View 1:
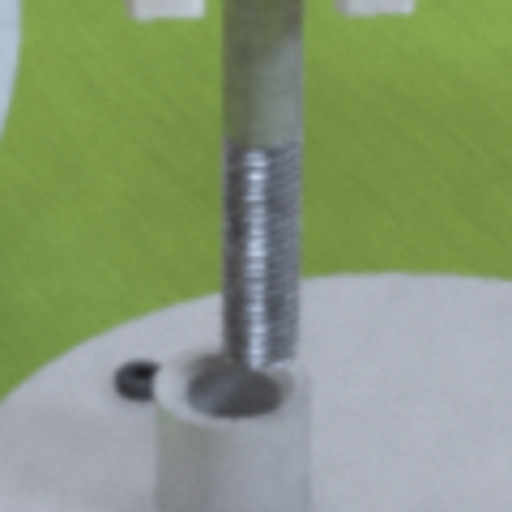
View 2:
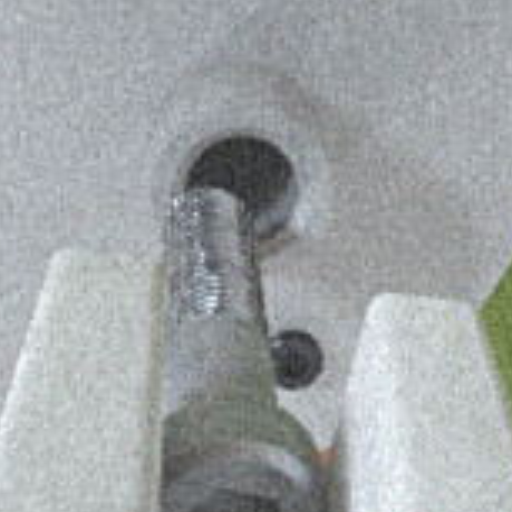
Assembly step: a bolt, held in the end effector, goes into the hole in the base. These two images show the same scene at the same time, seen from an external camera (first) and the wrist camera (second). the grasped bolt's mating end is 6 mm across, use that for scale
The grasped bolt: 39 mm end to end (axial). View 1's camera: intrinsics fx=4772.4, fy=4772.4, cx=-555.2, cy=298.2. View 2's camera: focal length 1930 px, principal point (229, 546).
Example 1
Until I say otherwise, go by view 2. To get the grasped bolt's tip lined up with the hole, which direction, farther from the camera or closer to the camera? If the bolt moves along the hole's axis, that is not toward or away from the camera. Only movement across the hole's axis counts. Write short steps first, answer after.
View 2: tip at (207, 229), hole at (242, 196)
View 1: tip at (260, 351), hole at (233, 385)
Let g be the gap along the axis, d the offset away from view 2's camera, and s the offset to the right in view 2
s ≈ -2.4 mm
In view 2 it looks 1.7 mm out along the axis: 0.35 g + 0.94 d + 0.03 s = 1.7
In view 1 it looks 2.5 mm out along the axis: 0.83 g + 0.54 d - 0.16 s = 2.5
Solving: g = 1.7 mm, d = 1.2 mm
So: closer
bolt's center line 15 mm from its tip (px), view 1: (261, 182)
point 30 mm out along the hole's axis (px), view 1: (235, 40)
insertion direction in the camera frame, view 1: [0.08, 0.84, 0.54]
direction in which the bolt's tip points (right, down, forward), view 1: [0.08, 0.84, 0.54]
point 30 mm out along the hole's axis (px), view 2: (269, 404)
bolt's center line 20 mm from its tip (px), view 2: (218, 363)
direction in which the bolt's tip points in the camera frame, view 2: [-0.04, -0.50, 0.86]
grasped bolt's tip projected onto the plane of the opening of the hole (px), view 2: (206, 219)
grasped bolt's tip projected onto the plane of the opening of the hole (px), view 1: (259, 371)
